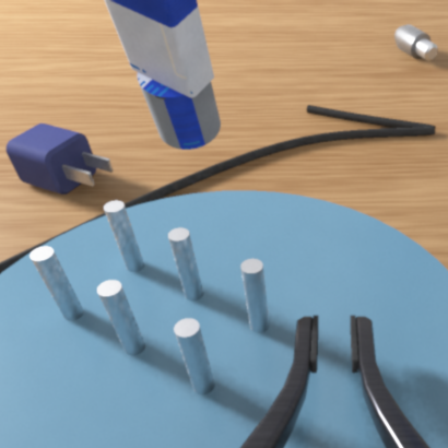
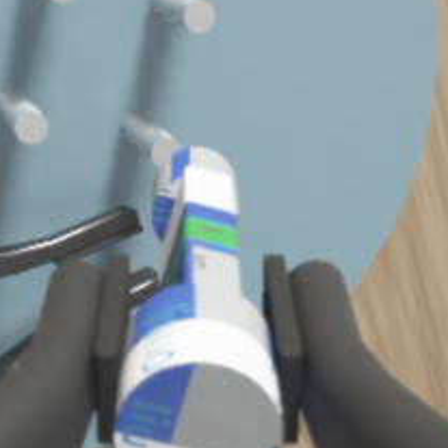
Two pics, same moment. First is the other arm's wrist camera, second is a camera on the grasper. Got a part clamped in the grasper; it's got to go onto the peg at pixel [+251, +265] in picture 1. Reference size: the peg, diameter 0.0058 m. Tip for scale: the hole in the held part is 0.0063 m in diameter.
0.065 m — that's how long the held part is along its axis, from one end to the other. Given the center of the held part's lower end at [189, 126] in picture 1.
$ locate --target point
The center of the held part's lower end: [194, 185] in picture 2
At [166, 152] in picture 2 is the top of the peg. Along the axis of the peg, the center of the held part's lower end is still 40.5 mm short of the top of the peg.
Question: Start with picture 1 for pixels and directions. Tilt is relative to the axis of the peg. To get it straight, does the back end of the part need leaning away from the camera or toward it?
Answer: Away from the camera
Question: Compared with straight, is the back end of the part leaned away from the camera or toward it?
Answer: Toward the camera
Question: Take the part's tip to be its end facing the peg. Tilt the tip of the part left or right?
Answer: Left
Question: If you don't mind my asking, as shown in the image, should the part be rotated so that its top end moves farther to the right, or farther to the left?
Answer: Its top end should move 4.1° farther to the right.
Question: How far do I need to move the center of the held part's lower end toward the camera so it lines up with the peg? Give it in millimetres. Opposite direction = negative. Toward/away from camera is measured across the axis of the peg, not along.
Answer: -3.8
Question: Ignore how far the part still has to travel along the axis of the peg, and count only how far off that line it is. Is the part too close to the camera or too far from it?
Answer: Too close
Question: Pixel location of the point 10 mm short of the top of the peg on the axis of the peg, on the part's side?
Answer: [247, 235]
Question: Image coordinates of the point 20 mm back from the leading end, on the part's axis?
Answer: [159, 29]
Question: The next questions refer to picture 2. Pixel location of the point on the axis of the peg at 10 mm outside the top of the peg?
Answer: [182, 166]
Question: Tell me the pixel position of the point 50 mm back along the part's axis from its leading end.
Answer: [197, 353]
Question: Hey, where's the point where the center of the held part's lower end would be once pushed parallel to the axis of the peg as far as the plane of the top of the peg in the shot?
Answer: [126, 126]
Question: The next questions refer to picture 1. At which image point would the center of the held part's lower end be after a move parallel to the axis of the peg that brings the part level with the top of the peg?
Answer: [220, 280]
